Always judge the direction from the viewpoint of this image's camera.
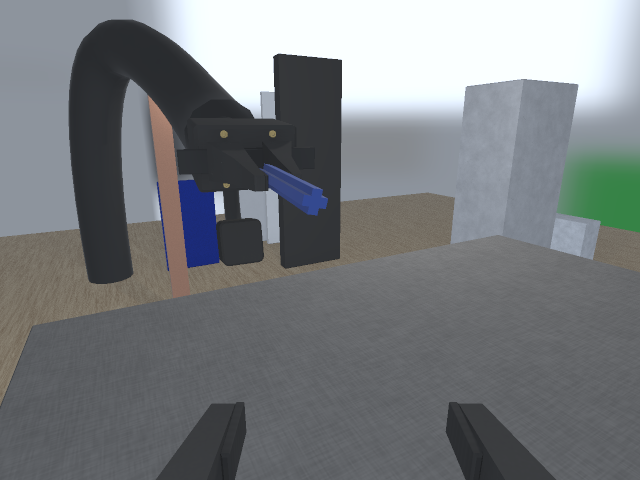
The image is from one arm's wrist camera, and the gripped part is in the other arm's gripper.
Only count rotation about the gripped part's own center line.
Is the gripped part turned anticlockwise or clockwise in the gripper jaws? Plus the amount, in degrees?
Clockwise, 12.7°
